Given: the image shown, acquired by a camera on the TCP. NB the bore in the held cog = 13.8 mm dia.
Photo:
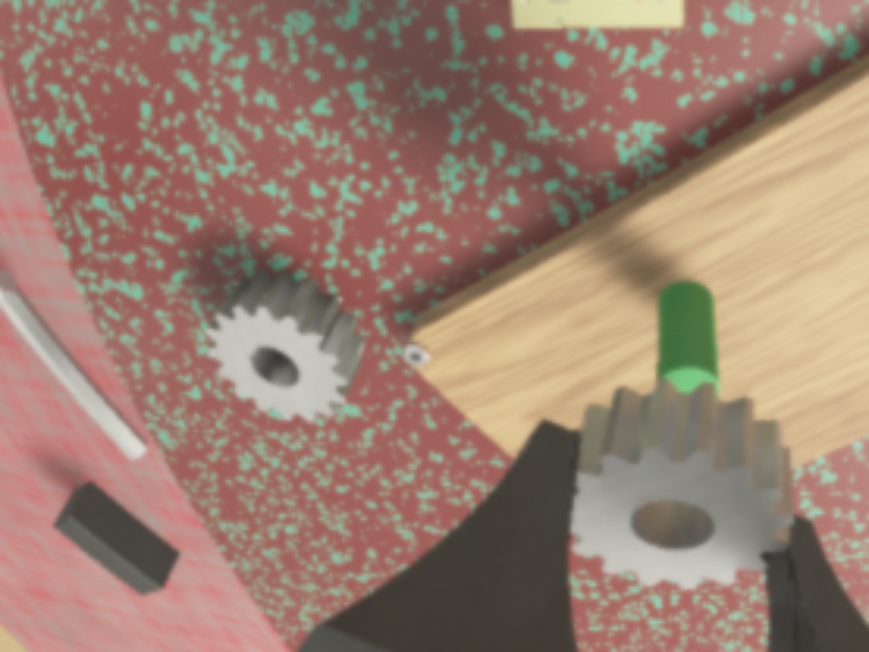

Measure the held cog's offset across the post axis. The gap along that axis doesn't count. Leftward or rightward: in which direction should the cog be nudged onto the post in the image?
Rightward
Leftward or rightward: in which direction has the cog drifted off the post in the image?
Leftward
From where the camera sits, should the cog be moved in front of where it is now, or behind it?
behind
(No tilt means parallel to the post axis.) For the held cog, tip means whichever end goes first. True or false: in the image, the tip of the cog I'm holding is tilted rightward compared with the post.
True
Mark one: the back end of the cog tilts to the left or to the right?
left
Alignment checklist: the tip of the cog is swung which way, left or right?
right
